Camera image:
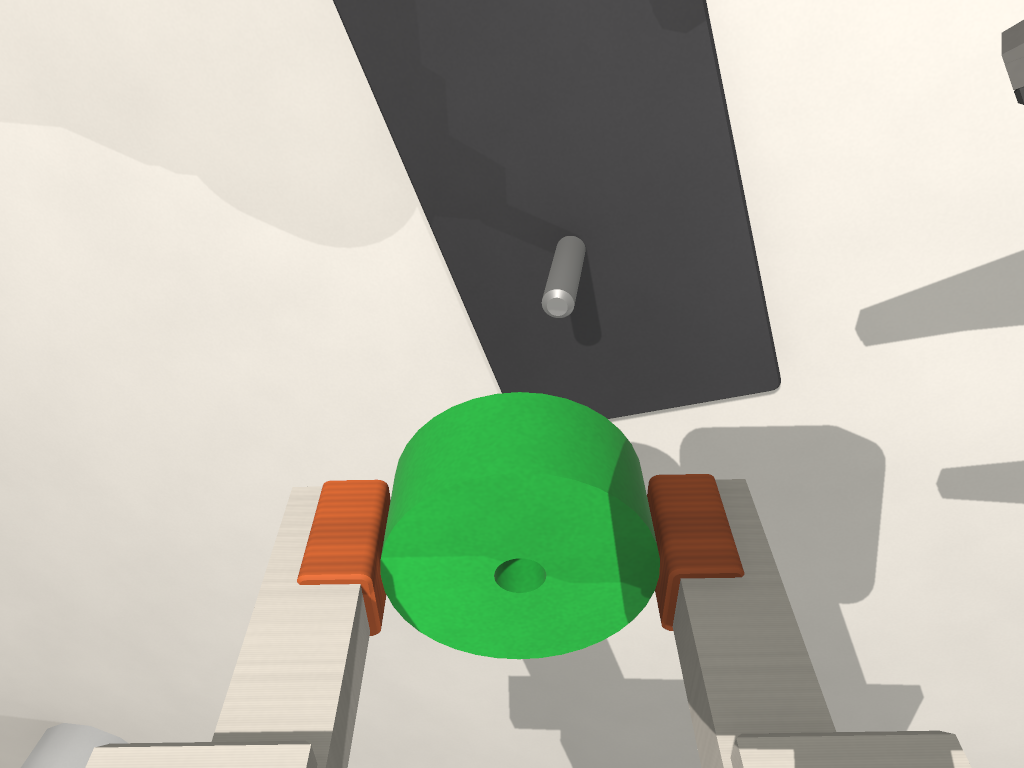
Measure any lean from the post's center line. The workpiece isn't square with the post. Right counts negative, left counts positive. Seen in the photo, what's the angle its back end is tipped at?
-10°
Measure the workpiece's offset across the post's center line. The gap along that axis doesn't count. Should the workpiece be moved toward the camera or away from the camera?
toward the camera
